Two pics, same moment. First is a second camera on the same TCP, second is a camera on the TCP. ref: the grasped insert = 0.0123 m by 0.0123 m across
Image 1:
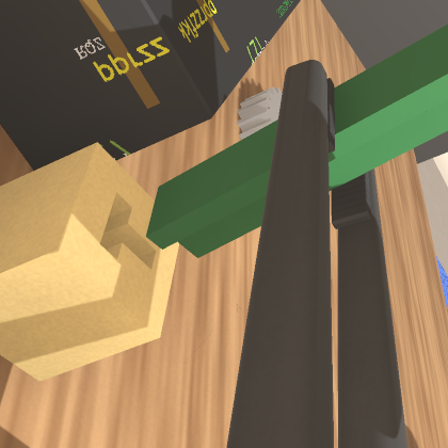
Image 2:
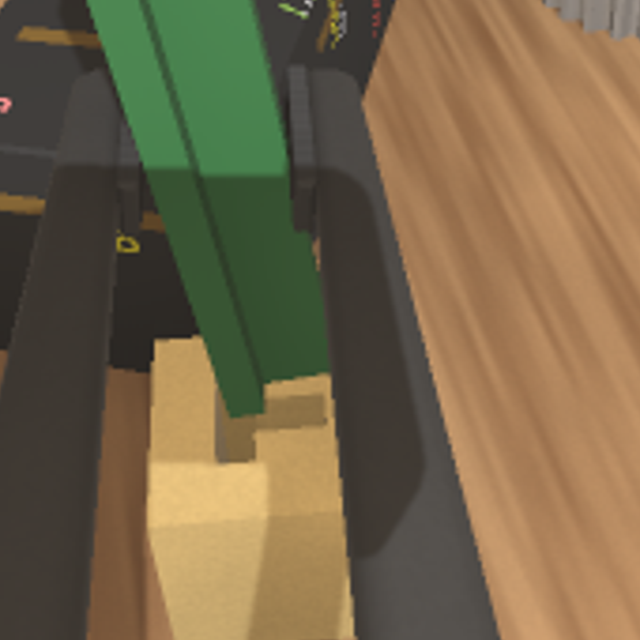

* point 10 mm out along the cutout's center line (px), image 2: (263, 357)
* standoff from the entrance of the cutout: 8 mm
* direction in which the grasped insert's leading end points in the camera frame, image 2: [0.17, 0.75, 0.64]
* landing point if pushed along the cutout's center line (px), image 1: (139, 245)
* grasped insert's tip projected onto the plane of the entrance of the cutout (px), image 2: (288, 412)
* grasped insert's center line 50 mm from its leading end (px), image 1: (416, 102)
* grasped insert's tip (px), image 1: (174, 231)
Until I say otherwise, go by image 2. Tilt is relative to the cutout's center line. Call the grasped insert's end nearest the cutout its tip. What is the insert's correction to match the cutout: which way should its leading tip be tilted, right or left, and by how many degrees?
Left, 6 degrees
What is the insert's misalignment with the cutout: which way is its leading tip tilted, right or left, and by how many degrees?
Right, 6 degrees
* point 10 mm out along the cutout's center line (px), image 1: (178, 220)
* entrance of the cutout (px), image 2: (270, 414)
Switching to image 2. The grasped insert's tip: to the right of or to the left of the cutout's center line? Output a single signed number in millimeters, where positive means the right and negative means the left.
2
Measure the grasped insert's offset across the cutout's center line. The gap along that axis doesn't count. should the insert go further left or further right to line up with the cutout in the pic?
further left
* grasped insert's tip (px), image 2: (283, 368)
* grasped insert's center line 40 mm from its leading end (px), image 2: (203, 86)
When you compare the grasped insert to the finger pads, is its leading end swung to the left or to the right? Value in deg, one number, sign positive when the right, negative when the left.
12
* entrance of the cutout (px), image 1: (131, 239)
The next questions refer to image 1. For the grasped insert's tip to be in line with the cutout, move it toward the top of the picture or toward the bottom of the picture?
up
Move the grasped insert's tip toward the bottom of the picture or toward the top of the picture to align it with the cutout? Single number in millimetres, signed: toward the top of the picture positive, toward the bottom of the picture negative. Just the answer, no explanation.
2
